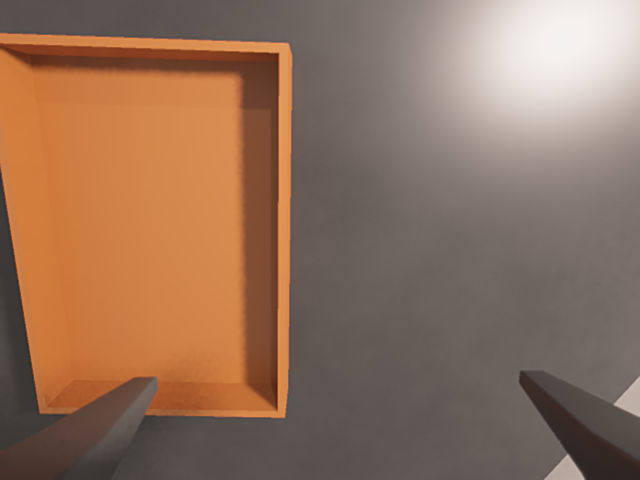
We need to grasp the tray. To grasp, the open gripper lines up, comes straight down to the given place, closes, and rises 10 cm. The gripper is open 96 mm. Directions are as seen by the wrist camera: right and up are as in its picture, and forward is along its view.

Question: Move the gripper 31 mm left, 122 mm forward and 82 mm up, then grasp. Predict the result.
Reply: A finger hits the tray on the way in.
